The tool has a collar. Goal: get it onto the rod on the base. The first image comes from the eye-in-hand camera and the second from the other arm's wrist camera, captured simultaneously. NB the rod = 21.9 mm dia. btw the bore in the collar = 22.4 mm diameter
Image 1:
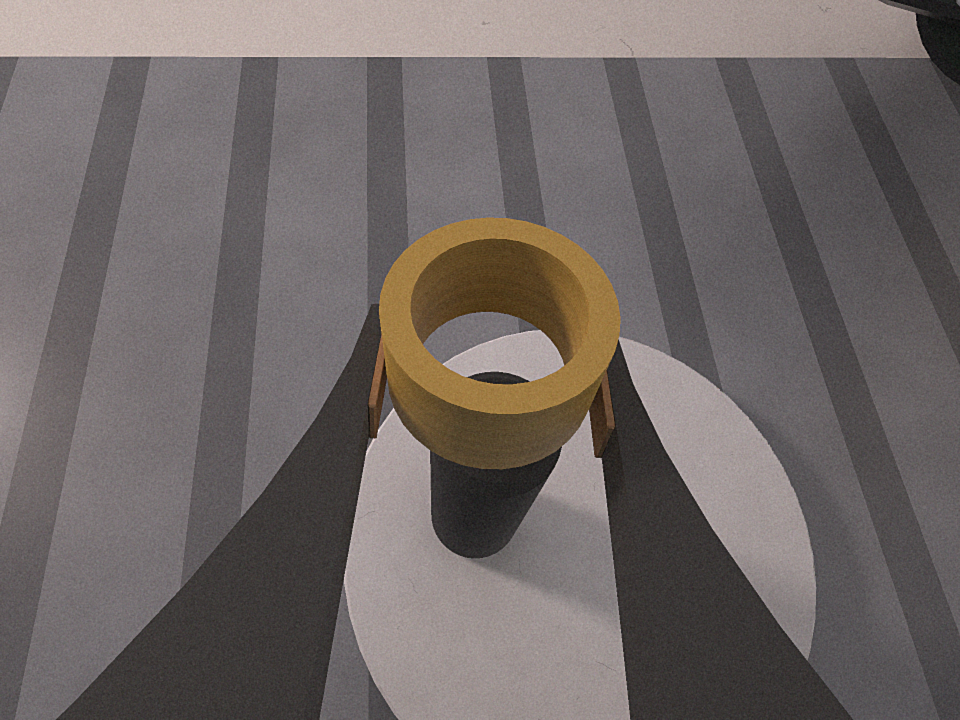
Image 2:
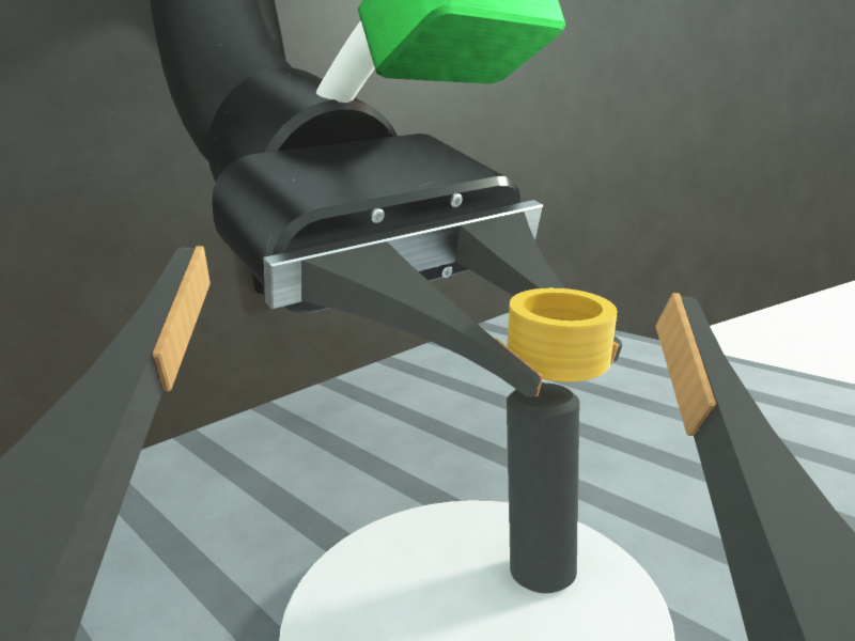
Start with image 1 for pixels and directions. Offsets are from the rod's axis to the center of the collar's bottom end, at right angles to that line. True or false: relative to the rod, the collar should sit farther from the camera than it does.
False

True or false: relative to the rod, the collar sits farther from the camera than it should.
True

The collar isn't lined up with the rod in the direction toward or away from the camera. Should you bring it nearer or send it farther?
Nearer

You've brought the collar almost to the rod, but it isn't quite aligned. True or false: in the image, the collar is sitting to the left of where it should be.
True

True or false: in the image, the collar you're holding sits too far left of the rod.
True

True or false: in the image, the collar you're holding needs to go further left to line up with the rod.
False

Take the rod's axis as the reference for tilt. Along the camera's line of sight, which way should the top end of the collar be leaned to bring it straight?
Toward the camera
